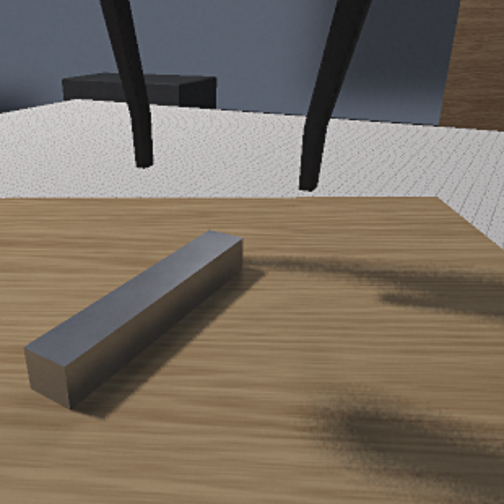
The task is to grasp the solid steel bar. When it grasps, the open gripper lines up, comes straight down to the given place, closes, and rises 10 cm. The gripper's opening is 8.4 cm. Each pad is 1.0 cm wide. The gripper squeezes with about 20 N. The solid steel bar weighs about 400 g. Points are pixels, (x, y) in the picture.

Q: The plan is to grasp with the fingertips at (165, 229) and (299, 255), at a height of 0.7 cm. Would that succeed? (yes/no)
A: no
